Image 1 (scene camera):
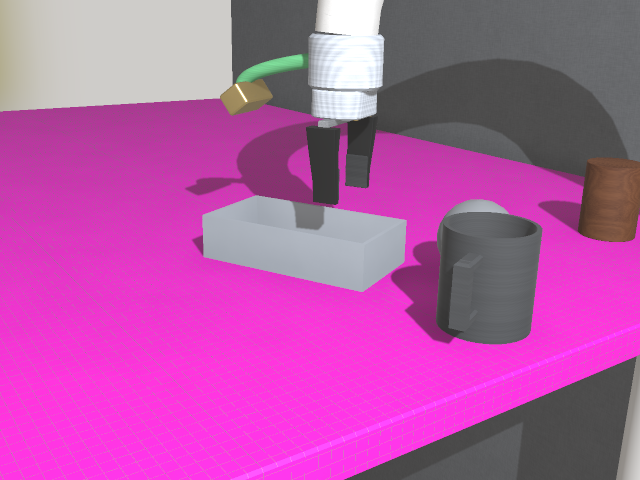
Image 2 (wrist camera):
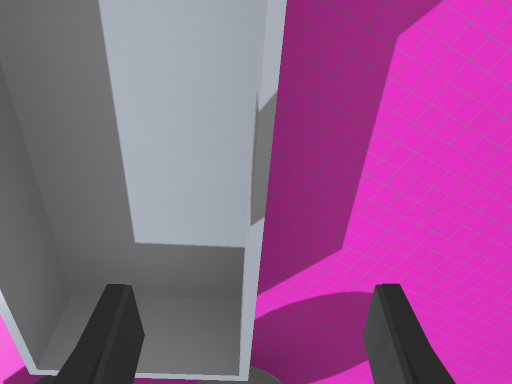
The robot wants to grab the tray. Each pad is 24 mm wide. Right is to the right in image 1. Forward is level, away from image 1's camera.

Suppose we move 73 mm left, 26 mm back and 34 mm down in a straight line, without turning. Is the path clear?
No
